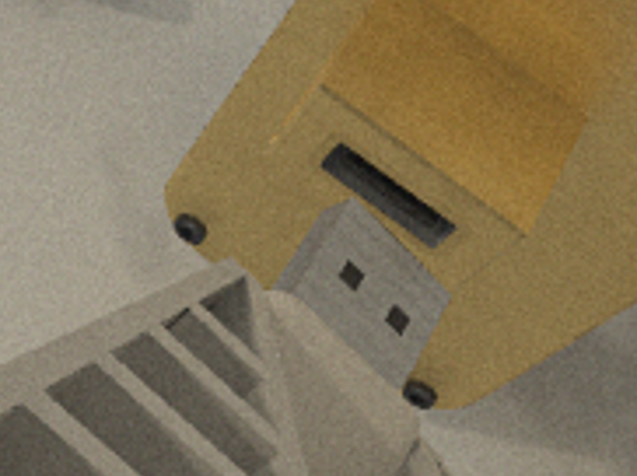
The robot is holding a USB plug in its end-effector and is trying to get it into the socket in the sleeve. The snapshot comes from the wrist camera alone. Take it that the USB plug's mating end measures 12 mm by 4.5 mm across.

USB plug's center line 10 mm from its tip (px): x=333, y=344
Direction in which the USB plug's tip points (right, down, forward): [0.46, -0.69, 0.56]
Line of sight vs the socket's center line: 55°
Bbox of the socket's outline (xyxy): [318, 140, 459, 249]
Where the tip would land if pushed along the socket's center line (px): x=420, y=195
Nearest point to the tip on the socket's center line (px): x=354, y=250
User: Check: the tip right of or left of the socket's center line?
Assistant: Right
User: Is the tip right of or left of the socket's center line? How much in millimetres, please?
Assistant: 2.4 mm right
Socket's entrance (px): x=387, y=195
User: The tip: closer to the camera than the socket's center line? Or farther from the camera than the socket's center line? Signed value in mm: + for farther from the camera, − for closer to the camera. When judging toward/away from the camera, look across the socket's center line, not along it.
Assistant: -2.5
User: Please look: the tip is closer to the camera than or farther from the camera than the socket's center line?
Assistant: Closer
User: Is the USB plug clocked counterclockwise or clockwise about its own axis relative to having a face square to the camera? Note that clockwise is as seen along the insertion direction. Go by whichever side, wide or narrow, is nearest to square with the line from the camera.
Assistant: Clockwise
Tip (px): x=388, y=251
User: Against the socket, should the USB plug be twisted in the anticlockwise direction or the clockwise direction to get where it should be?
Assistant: anticlockwise
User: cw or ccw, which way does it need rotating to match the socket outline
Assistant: ccw
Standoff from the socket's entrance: 6.4 mm
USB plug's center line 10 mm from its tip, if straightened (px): x=333, y=344
